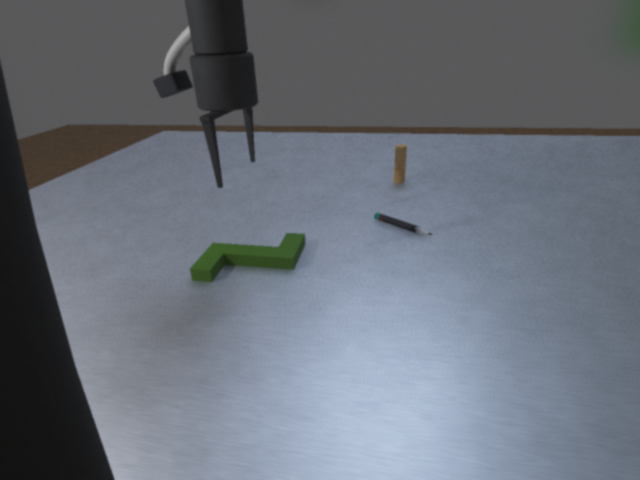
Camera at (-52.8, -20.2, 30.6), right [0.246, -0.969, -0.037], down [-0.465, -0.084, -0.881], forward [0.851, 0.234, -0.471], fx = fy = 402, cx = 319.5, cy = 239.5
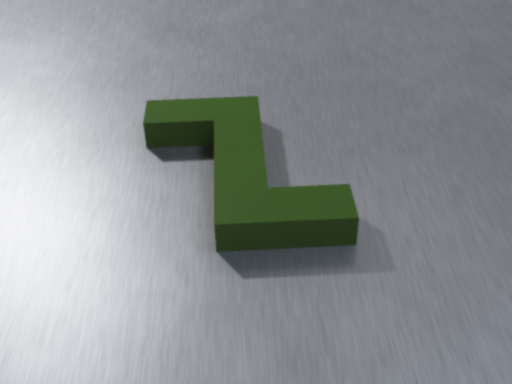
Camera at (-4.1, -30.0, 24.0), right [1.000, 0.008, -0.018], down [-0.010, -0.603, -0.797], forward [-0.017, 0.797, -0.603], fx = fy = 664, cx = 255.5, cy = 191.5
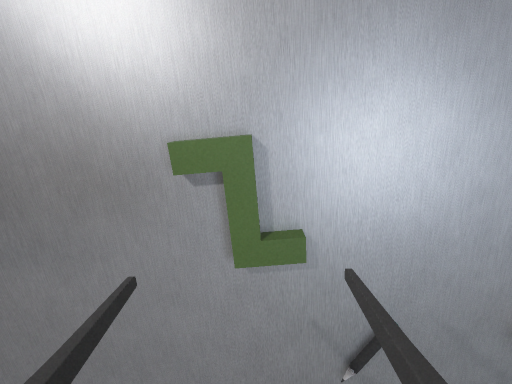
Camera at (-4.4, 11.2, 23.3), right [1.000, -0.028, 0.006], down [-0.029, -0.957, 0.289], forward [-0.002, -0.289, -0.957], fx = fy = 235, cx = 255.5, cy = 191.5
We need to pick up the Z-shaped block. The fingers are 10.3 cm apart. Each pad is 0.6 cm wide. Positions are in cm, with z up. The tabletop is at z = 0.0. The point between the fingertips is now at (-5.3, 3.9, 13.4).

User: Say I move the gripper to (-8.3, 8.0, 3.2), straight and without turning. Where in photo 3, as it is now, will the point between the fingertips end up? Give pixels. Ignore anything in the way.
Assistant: (210, 161)

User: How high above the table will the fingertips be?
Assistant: 3.2 cm

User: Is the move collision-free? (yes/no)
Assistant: yes

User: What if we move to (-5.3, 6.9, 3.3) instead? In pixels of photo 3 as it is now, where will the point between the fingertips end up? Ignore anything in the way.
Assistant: (245, 173)

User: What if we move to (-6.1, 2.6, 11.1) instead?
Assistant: (231, 271)

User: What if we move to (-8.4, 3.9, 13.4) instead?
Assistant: (177, 278)

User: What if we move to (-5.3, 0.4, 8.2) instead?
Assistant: (246, 271)
